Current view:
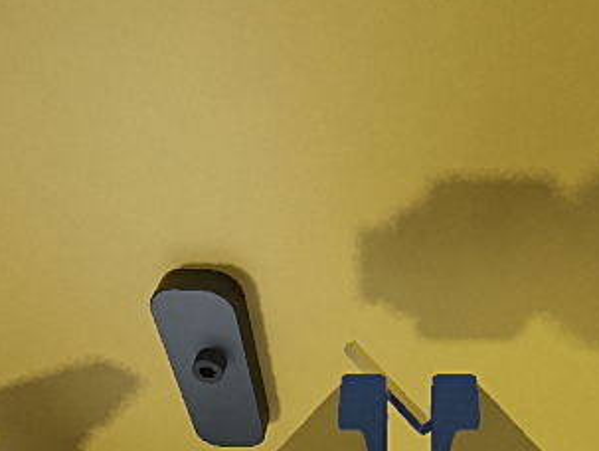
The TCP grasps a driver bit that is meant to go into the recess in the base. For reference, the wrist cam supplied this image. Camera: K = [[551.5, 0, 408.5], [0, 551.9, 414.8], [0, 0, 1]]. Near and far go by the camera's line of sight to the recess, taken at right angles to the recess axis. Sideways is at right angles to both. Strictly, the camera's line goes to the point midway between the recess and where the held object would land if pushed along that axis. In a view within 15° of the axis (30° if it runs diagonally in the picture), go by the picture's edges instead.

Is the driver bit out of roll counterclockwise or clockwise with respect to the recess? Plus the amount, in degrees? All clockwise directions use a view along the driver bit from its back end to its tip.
Can't tell exactly from this view: somewhere between 30° clockwise and 10° counterclockwise. I'd look again from closer, or from another side.
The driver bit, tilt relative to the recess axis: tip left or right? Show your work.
Tip at (350, 347)
30 mm back along its center line: (419, 421)
If it were straight, that would be at (340, 438)
The difference has a component of 72.9 px right
At about 4.57 px/mm, that's 72.9 / 4.57 = 16.0 mm
Its back end leans asin(16.0 / 30) = 32° that way, so its tip points left
So: left
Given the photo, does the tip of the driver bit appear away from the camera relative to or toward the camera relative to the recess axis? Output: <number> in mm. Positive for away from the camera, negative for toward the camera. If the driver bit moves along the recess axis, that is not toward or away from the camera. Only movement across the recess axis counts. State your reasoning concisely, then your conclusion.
Tip at (350, 347), recess at (207, 372)
Gap along the axis ≈ 4.8 mm
Pushed straight in, it lands at (351, 335)
Its miss has a component of 73.2 px toward the camera
Scale that way ≈ 2.84 px/mm
Offset = 73.2 / 2.84 = 25.8 mm
So: -25.8
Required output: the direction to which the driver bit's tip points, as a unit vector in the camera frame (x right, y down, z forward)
[-0.56, -0.61, 0.56]
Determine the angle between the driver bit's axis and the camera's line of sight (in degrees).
47°
